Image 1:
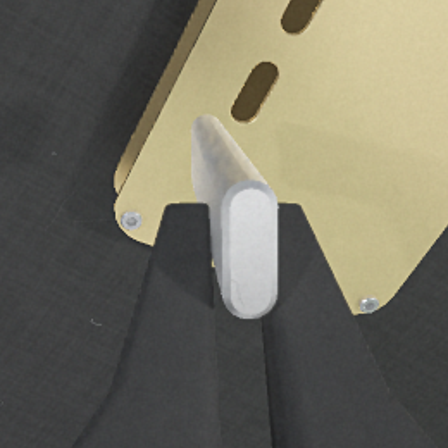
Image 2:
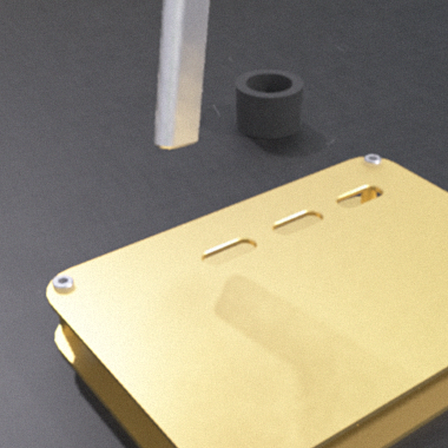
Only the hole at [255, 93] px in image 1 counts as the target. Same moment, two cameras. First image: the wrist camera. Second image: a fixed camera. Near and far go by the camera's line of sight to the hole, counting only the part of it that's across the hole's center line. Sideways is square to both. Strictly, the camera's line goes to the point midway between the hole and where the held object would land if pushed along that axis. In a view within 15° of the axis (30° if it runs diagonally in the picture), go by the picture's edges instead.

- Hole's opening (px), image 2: (229, 251)
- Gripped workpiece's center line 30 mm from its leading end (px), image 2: (185, 18)
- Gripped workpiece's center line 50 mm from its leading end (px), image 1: (237, 222)
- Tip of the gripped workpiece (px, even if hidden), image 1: (206, 153)
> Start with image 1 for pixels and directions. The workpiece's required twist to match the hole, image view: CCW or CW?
CW
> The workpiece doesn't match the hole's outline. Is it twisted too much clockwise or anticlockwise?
anticlockwise
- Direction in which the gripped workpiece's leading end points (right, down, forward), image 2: [-0.11, 0.93, 0.34]
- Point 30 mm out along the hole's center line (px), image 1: (283, 154)
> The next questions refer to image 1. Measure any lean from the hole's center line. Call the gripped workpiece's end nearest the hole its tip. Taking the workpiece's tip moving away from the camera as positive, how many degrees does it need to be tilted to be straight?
-18°
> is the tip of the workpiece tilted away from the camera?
yes
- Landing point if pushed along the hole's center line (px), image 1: (191, 97)
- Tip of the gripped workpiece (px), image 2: (176, 144)
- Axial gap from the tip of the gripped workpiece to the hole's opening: 27.8 mm
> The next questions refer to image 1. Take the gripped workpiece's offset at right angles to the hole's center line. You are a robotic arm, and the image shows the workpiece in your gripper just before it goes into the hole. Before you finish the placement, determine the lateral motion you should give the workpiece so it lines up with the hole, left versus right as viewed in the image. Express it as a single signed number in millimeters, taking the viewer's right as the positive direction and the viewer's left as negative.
+13.8 mm
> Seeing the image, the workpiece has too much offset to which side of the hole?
The left
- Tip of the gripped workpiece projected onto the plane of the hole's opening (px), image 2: (181, 237)
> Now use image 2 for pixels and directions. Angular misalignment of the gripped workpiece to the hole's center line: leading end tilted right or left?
Left
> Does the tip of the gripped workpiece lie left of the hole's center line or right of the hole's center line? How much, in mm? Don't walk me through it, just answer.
Left, 12.6 mm
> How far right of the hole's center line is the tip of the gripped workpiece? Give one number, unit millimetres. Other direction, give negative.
-12.6
